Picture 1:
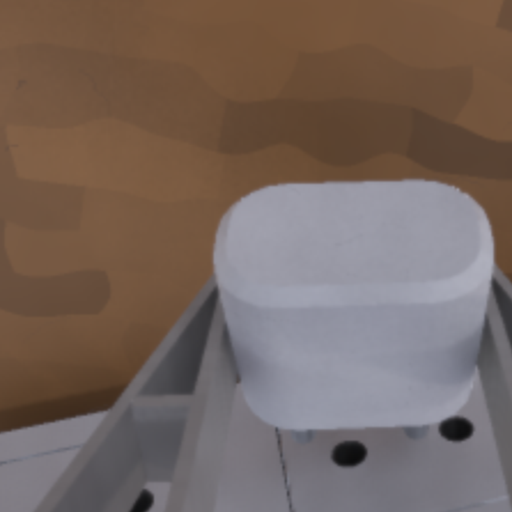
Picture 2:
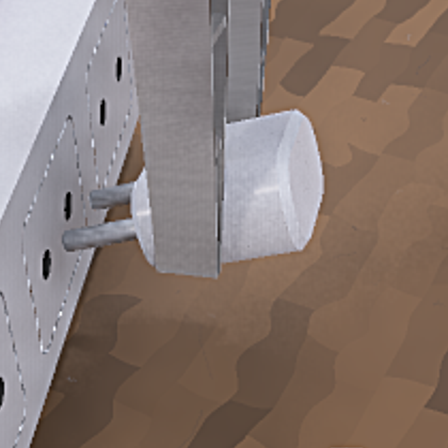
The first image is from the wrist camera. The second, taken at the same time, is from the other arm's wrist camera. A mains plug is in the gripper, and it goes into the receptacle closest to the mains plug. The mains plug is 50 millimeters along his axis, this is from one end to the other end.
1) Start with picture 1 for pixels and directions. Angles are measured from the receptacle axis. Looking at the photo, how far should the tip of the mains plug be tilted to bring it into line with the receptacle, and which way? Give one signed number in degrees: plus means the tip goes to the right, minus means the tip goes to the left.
3°
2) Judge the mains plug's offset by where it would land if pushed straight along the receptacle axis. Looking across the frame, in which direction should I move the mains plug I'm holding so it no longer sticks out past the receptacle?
To the right.
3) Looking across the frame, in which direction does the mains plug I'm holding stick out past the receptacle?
To the left.
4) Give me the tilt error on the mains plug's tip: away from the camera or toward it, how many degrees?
Away from the camera, 17°
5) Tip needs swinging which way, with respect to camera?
Toward the camera.
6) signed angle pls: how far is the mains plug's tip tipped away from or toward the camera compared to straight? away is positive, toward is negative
+17°
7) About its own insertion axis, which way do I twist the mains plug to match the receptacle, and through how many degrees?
Counterclockwise, through 12 degrees.
